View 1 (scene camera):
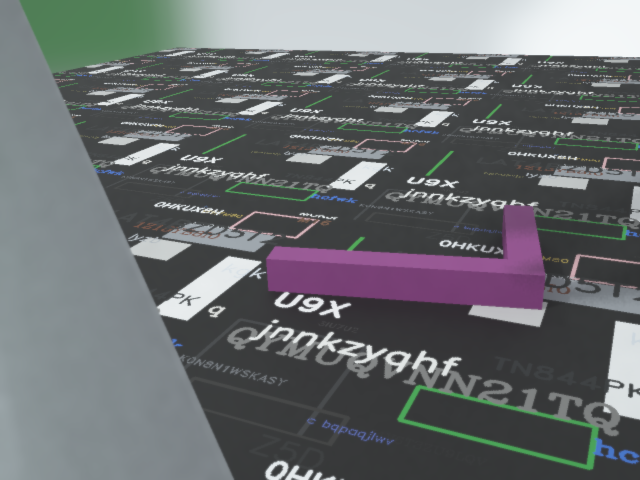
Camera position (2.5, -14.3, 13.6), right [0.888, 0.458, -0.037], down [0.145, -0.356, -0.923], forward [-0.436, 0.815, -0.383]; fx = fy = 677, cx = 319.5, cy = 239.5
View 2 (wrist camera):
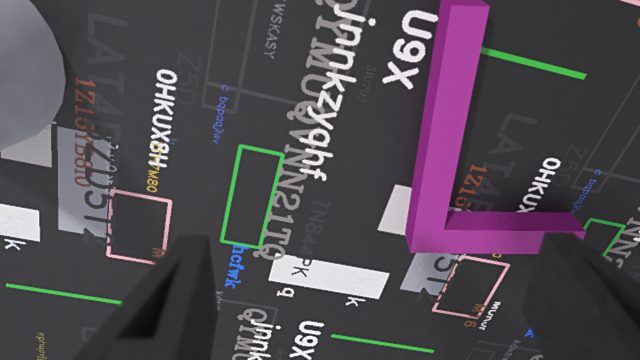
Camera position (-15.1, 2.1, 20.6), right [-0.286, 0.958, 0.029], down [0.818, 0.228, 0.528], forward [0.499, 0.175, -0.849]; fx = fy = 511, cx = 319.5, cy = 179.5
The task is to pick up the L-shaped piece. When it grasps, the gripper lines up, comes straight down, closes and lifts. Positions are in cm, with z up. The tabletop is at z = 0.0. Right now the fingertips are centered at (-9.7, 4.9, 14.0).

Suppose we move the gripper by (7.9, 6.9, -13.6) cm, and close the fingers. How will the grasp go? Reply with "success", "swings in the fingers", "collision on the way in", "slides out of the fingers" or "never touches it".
collision on the way in

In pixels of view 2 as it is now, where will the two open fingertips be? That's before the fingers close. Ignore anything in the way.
(362, 229) and (472, 228)

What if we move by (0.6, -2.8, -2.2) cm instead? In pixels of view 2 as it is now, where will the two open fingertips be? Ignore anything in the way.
(86, 195) and (356, 194)

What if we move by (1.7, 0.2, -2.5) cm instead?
(223, 255) and (460, 253)
